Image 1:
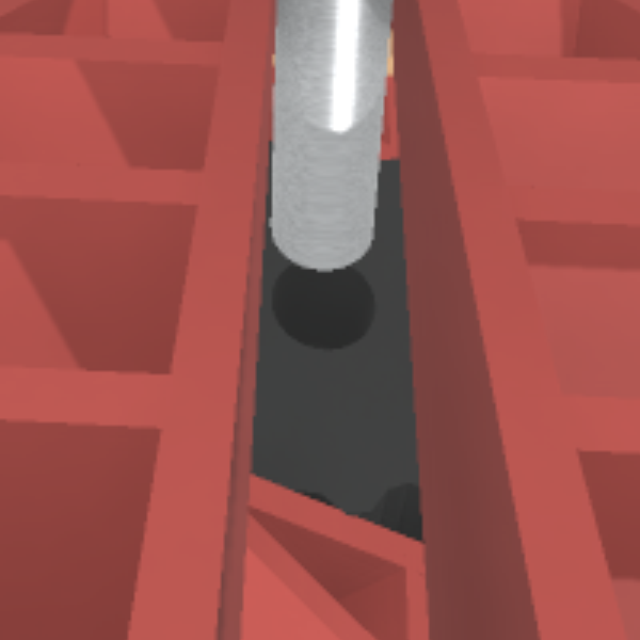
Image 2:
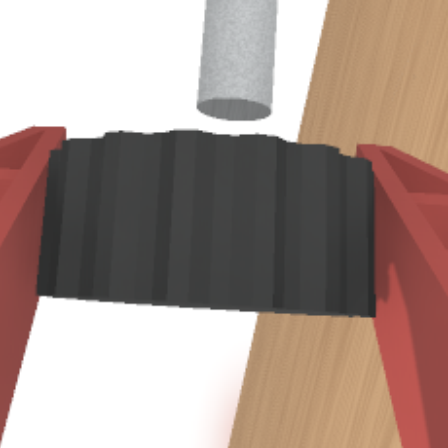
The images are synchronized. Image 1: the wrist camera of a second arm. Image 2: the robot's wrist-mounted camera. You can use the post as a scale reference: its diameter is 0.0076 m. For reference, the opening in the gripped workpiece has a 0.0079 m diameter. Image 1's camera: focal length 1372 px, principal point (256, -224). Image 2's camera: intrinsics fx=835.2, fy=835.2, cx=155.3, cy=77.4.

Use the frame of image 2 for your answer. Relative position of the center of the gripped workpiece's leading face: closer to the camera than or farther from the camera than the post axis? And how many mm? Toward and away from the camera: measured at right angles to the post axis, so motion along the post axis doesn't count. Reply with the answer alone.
0.4 mm closer
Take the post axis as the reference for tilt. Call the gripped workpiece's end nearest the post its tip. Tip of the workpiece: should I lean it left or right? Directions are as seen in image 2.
Right.
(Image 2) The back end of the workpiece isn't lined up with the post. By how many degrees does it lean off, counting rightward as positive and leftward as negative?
+2°
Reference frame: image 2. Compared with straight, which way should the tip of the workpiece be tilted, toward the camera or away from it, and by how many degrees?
Away from the camera, 4°
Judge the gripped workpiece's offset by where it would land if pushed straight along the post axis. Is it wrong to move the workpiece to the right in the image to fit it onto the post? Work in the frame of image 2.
No
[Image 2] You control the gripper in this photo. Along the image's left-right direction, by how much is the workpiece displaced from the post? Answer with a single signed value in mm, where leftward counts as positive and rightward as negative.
+2.0 mm
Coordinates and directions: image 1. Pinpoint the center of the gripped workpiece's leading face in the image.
(323, 301)
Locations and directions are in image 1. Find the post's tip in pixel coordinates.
(322, 227)
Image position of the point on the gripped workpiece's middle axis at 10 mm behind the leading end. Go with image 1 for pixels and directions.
(311, 377)
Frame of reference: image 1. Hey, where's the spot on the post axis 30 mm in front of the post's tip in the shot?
(309, 459)
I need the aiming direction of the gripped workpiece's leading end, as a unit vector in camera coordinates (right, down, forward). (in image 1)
[0.07, -0.82, -0.57]
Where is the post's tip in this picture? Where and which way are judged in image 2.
(234, 110)
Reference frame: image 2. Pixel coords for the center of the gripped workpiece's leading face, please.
(210, 165)
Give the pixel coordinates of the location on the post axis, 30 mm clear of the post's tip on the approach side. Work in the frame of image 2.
(211, 430)
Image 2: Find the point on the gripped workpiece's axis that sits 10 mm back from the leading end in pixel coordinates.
(205, 269)
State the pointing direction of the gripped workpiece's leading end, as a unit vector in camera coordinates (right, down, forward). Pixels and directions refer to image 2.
[0.06, -0.96, 0.28]
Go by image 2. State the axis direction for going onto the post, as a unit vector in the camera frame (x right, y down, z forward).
[0.10, -0.94, 0.33]
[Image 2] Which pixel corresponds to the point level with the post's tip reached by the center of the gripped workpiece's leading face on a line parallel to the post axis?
(214, 107)
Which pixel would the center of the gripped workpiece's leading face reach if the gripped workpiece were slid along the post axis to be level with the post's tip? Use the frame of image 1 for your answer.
(326, 249)
